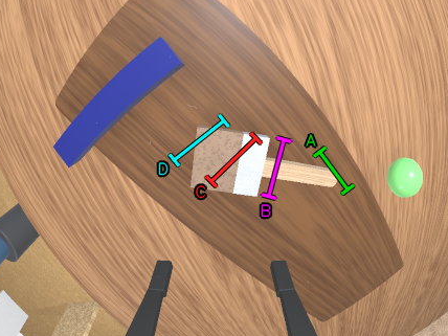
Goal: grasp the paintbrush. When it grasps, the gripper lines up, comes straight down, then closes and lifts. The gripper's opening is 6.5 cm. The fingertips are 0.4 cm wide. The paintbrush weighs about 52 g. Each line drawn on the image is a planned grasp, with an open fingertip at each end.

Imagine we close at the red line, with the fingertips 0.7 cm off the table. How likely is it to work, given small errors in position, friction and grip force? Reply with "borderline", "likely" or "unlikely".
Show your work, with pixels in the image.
Open fingertips: (211, 181) and (255, 138)
Way in: a finger hits the paintbrush at (264, 137).
Answer: unlikely
